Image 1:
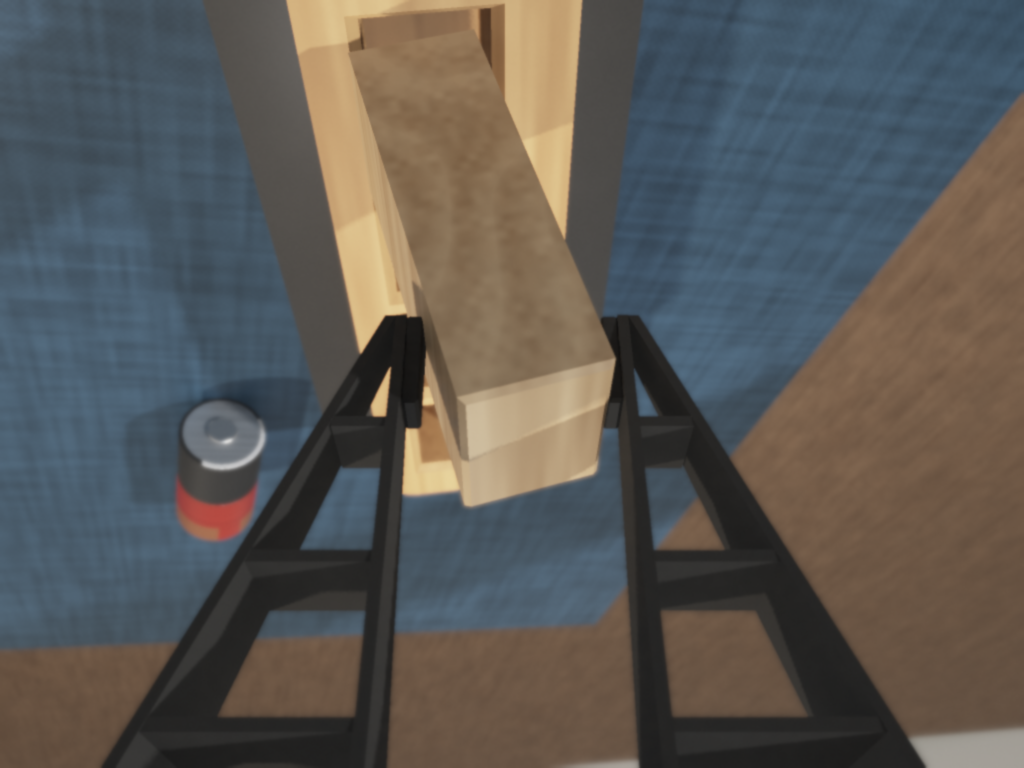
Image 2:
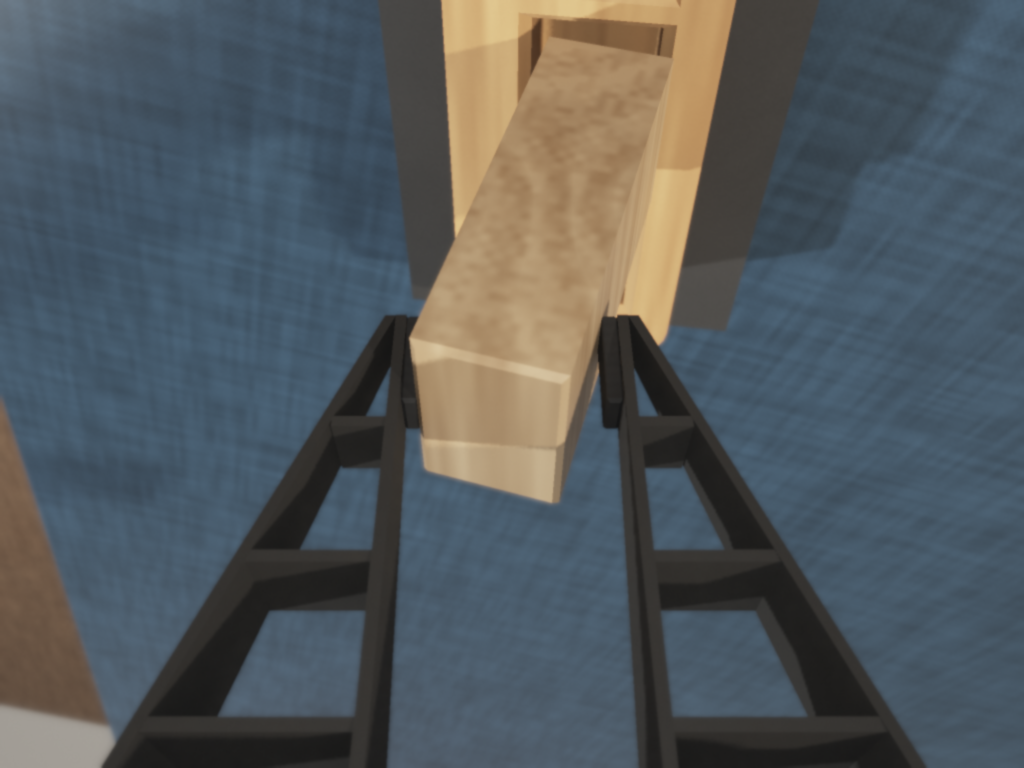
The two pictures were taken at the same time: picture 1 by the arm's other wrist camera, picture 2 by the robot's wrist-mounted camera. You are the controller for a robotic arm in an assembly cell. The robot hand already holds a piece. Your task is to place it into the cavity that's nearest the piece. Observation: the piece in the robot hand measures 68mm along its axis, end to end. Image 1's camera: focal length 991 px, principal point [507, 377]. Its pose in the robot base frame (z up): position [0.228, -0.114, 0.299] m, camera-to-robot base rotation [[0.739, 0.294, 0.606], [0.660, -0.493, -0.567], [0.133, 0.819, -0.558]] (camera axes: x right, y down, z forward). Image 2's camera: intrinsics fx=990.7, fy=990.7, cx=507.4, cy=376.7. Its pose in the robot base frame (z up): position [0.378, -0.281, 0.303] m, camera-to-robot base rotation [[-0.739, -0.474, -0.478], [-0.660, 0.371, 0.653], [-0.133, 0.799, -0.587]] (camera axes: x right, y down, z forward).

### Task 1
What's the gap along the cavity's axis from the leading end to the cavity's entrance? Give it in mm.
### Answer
2.9 mm
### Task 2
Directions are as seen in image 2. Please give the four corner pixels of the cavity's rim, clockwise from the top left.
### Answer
[530, 24], [663, 35], [642, 179], [527, 169]
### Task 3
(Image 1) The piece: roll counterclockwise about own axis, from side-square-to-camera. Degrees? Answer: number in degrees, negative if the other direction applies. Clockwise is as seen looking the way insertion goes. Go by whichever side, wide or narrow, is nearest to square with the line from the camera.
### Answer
-11
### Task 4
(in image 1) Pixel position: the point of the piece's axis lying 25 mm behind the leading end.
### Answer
[454, 215]
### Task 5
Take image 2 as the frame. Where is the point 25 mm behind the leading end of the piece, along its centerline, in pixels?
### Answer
[568, 216]
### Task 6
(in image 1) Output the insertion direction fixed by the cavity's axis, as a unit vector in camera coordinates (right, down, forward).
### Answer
[-0.13, -0.82, 0.56]
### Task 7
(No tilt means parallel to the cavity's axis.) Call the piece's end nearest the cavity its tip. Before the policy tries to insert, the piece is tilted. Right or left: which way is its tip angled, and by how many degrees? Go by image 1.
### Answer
Left, 9 degrees
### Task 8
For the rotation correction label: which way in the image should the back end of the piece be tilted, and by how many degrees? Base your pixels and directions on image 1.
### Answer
Left, 9°
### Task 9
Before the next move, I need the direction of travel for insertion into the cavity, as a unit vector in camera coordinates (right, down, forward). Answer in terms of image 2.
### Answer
[0.13, -0.80, 0.59]
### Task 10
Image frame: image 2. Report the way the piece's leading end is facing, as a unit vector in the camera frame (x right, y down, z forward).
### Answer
[0.28, -0.76, 0.58]
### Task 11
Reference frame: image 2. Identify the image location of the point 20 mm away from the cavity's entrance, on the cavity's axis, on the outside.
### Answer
[579, 186]
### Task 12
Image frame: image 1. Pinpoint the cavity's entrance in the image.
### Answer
[431, 97]
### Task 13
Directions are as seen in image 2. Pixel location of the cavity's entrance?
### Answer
[590, 107]
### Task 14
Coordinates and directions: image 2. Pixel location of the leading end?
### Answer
[604, 120]
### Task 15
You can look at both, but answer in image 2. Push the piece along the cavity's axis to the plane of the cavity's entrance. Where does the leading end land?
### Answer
[605, 109]
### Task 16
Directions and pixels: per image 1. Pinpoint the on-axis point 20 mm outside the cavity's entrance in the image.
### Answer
[442, 180]
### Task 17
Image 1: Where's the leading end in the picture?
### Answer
[417, 110]
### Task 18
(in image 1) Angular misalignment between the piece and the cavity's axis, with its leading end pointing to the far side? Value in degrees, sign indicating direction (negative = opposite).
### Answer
-1
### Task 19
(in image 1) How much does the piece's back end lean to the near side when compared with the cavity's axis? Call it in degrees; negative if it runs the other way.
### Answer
-1
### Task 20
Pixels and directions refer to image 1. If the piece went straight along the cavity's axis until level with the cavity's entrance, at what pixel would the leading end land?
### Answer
[415, 98]
